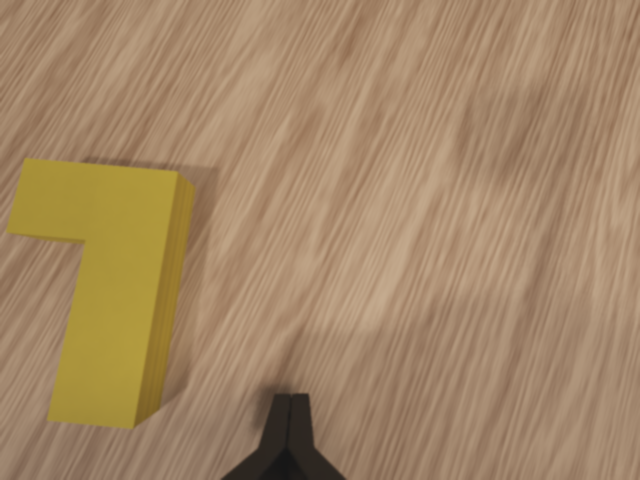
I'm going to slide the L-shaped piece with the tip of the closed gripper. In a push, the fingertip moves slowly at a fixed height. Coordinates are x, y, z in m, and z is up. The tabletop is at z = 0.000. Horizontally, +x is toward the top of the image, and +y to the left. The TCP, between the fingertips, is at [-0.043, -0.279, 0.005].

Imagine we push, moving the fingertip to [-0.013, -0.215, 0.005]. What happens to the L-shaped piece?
It slides, and turns clockwise by about 20° (seen from above).

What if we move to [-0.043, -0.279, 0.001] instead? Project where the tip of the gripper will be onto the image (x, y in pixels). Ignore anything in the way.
[293, 411]

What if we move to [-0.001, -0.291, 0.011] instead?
[326, 297]
